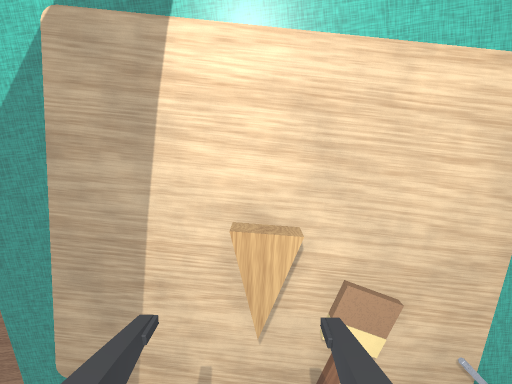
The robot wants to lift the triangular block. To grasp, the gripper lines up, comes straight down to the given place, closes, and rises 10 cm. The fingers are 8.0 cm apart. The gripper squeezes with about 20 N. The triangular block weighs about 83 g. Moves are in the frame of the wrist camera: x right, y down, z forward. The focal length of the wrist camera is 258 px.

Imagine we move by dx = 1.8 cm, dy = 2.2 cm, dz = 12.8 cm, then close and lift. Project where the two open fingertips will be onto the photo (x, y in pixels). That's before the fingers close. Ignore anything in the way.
(225, 277) and (306, 278)

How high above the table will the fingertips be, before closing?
3.8 cm

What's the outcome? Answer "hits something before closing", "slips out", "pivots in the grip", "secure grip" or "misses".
misses

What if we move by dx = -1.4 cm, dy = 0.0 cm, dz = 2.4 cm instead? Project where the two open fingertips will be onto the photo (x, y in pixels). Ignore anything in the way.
(150, 298) and (286, 300)

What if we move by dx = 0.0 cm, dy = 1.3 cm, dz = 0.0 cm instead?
(158, 344) and (320, 347)

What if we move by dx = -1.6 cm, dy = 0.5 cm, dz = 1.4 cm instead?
(139, 315) and (284, 318)

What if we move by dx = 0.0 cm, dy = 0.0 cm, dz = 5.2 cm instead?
(186, 282) and (301, 283)

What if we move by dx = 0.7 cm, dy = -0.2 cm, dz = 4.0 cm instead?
(192, 286) and (316, 287)

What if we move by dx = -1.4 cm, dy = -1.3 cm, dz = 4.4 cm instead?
(162, 267) and (282, 268)

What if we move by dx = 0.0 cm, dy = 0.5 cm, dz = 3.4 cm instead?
(179, 300) and (306, 302)

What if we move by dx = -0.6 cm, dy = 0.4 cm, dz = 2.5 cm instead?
(164, 305) and (299, 307)
